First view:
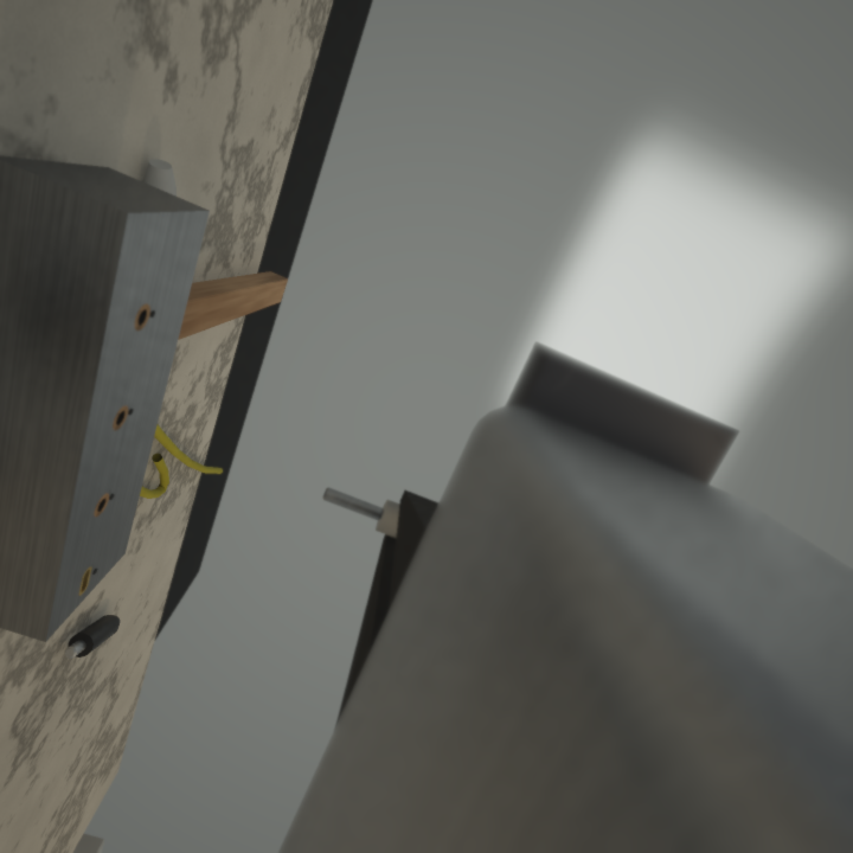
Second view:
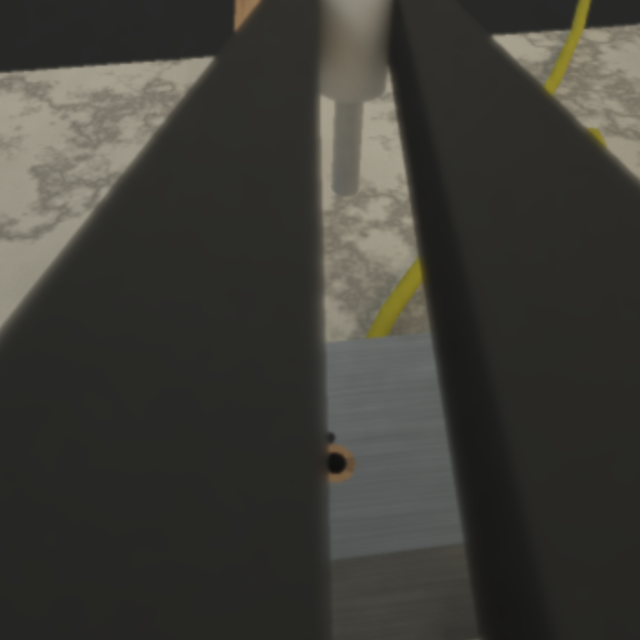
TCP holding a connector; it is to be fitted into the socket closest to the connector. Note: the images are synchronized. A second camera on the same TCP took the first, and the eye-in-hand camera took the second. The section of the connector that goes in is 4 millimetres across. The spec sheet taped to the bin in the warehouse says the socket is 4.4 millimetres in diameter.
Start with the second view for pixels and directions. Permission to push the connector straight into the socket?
Yes. It's lined up and straight, so guide it straight in.
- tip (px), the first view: (324, 493)
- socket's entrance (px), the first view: (120, 417)
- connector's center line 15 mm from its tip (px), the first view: (372, 511)
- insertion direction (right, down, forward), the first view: [-0.92, -0.37, -0.13]
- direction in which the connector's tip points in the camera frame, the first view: [-0.92, -0.37, -0.12]
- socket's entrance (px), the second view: (334, 463)
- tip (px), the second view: (344, 191)
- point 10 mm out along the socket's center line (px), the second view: (336, 424)
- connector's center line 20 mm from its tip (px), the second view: (350, 71)
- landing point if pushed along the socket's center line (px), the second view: (334, 462)
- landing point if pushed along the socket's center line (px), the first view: (120, 417)
